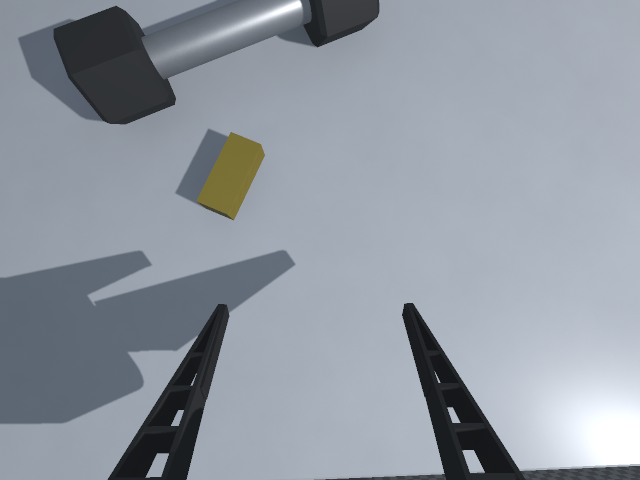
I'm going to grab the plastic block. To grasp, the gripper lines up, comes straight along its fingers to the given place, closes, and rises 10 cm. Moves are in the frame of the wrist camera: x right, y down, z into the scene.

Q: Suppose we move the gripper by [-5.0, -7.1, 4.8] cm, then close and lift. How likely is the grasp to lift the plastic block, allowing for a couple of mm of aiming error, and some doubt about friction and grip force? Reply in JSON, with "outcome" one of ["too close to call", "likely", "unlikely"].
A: {"outcome": "too close to call"}
